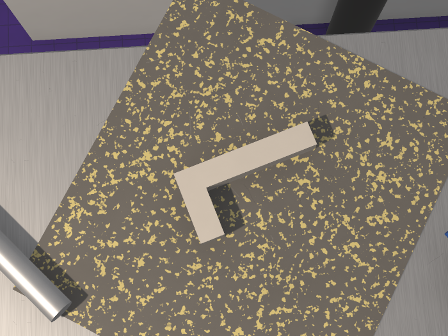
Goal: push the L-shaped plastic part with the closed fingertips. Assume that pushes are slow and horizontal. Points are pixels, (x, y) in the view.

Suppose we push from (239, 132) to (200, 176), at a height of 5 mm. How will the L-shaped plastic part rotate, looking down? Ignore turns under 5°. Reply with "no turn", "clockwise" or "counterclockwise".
counterclockwise
